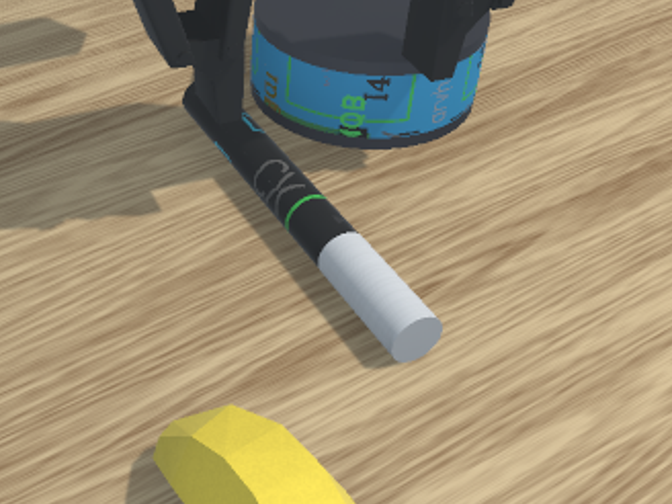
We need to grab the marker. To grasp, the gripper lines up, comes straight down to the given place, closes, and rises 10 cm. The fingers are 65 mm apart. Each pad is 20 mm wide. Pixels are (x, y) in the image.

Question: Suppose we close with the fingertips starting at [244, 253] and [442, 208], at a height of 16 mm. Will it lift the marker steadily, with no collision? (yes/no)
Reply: no
